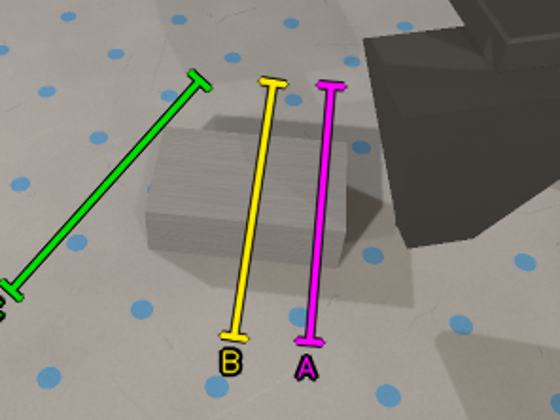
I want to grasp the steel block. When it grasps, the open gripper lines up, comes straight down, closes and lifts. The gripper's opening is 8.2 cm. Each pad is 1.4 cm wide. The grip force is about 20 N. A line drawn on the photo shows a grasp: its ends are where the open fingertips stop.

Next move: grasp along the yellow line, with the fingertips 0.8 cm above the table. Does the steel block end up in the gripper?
Yes
